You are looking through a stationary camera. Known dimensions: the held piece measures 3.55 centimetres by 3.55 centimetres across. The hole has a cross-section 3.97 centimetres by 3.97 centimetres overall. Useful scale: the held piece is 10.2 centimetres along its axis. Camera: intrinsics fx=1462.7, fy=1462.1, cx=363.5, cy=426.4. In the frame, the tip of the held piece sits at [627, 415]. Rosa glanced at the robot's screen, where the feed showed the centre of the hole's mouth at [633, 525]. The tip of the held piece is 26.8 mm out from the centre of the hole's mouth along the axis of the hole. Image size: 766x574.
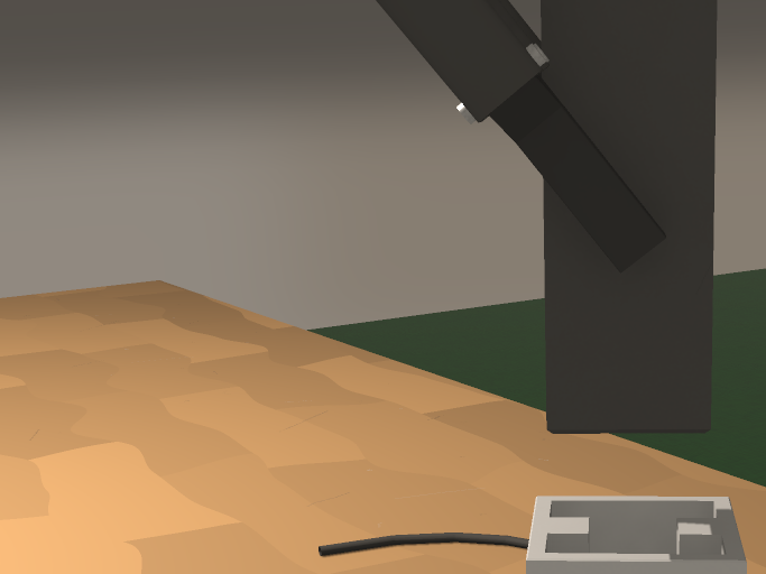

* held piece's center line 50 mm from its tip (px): [627, 197]
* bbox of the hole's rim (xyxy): [545, 500, 724, 554]
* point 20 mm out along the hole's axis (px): [633, 443]
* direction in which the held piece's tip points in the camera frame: [0.04, 0.97, 0.25]
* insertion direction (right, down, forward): [0.05, 0.97, 0.25]
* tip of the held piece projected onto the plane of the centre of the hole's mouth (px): [627, 525]
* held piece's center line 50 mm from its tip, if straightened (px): [626, 197]
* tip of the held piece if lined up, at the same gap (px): [633, 415]

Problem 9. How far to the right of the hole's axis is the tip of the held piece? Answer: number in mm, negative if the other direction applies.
-1.4

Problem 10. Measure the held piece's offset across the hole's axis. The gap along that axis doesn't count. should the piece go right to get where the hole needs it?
yes

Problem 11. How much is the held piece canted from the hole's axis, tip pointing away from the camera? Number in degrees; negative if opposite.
0

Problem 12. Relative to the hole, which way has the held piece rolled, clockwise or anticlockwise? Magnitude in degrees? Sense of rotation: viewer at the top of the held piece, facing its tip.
0 degrees
